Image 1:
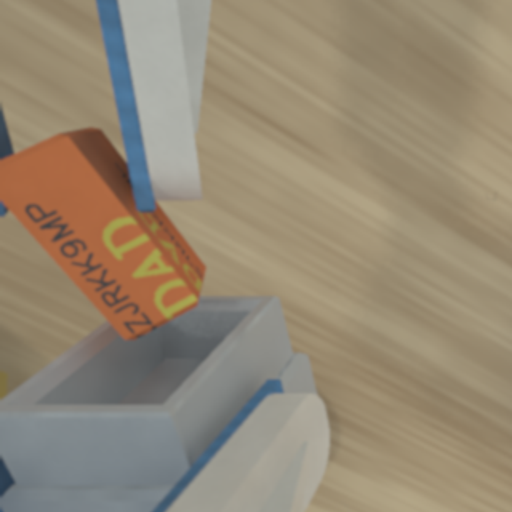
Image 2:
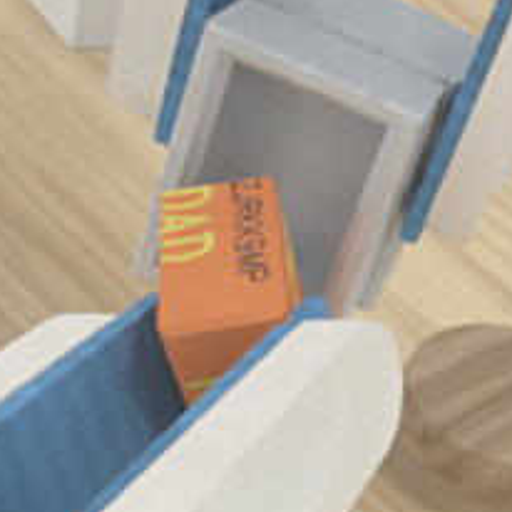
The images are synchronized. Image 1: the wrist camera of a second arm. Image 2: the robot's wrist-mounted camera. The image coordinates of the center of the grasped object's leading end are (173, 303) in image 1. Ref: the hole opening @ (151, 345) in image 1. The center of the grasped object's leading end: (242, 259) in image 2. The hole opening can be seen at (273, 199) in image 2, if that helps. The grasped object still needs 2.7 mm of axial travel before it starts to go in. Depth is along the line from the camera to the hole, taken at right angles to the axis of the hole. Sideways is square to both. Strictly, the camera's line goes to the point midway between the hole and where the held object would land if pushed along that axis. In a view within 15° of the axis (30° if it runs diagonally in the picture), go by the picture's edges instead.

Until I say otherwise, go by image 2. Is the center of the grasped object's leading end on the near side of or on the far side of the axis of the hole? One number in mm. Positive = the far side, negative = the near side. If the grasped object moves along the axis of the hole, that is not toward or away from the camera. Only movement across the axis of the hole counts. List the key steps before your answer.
Image 2: leading end at (242, 259), hole at (273, 199)
Image 1: leading end at (173, 303), hole at (151, 345)
Let g be the gap along the axis, d the offset away from image 2's camera, and s the offset to the right in image 2
s ≈ 1.4 mm
In image 2 it looks 6.4 mm out along the axis: 0.54 g + 0.84 d - 0.01 s = 6.4
In image 1 it looks 4.4 mm out along the axis: 0.91 g + 0.25 d + 0.32 s = 4.4
Solving: g = 2.7 mm, d = 5.9 mm
Answer: 5.9
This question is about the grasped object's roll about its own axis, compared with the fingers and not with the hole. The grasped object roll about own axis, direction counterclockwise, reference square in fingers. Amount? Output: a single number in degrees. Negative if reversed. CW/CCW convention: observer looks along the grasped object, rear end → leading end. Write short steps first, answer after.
Across its leading end, its midline runs from (197, 267) to (285, 252)
Square in the fingers, that would run from (198, 270) to (284, 249)
So it's rolled about 6° clockwise
Answer: -6
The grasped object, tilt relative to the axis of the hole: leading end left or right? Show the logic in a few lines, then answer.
Leading end at (242, 259)
10 mm back along its center line: (246, 321)
If it were straight, that would be at (197, 312)
The difference has a component of 43.2 px right
At about 12.16 px/mm, that's 43.2 / 12.16 = 3.6 mm
Its rear end leans asin(3.6 / 10) = 21° that way, so its leading end points left
Answer: Left
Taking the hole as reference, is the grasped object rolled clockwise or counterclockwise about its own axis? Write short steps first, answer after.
Across its leading end, its midline runs from (197, 267) to (285, 252)
Matched to the hole, that would run from (197, 252) to (285, 267)
So it's rolled about 26° counterclockwise
Answer: Counterclockwise
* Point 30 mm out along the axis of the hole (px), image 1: (56, 83)
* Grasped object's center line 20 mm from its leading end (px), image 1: (54, 158)
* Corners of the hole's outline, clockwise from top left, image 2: (229, 63), (385, 130), (311, 318), (165, 264)
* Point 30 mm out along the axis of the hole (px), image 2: (120, 372)
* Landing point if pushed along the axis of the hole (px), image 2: (252, 246)
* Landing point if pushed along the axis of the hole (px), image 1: (179, 322)
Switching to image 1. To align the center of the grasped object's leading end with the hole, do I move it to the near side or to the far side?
Near side
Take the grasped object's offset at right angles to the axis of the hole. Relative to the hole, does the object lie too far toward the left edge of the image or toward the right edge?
It lies too far toward the right edge.
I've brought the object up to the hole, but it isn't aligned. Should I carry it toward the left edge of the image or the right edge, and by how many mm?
The left edge, 3.7 mm
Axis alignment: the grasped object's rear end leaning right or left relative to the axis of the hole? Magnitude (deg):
Left, 19°
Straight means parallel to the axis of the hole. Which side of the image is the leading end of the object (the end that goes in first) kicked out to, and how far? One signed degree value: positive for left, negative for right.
-19°
